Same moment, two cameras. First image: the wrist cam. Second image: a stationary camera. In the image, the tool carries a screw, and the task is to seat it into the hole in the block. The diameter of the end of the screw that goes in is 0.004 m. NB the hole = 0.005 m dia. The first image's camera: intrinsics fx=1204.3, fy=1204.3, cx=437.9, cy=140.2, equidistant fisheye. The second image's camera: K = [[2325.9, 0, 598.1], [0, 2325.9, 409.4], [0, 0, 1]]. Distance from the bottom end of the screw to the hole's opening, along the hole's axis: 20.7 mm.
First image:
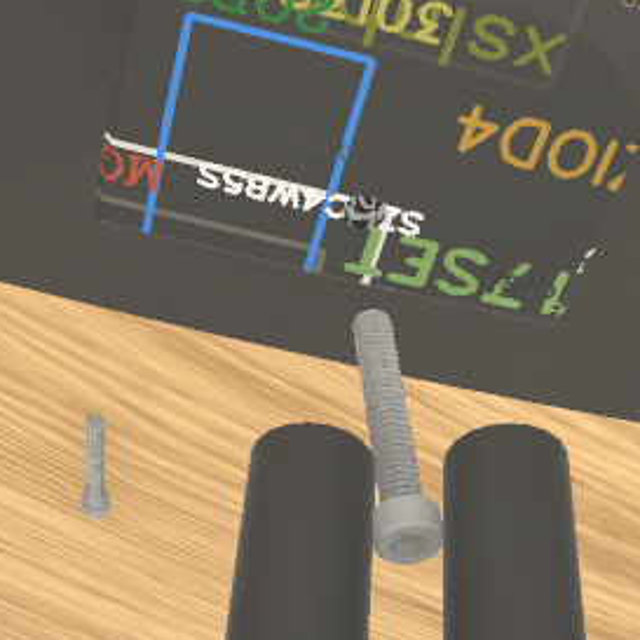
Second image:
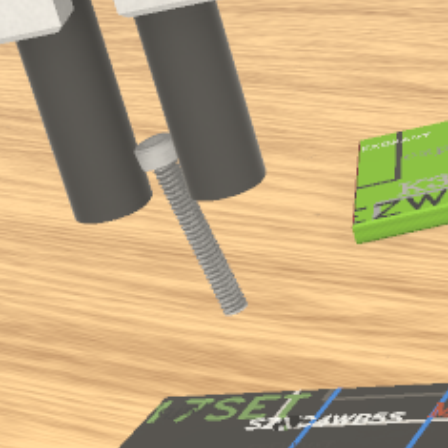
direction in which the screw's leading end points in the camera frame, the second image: [0.36, 0.83, 0.43]
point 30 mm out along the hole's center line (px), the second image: (233, 244)
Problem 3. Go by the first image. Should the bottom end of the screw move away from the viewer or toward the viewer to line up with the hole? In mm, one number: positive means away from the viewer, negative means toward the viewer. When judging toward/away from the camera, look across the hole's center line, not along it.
2
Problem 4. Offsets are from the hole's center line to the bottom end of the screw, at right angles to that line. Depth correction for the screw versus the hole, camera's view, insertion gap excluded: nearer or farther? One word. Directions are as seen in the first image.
farther
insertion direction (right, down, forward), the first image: [0.00, -0.57, 0.82]
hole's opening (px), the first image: (364, 214)
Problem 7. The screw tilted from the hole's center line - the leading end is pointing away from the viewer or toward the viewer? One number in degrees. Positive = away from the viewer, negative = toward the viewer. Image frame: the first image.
1
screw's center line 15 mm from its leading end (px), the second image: (192, 221)
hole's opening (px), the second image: (287, 421)
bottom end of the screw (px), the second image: (236, 309)
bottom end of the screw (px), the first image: (371, 322)
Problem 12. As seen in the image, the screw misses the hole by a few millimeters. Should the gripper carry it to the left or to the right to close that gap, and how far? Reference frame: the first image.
To the left, 2 mm
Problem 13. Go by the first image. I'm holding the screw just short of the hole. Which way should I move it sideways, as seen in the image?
Left.
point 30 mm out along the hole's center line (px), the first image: (349, 405)
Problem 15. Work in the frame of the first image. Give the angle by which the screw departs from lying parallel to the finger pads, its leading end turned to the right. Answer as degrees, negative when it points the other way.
-9
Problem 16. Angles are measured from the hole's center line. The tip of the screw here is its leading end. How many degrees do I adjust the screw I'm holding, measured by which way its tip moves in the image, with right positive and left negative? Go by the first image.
9°
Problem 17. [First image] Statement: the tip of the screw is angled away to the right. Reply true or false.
false
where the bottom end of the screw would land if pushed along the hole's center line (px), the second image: (274, 430)
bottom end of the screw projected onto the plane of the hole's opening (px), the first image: (379, 198)
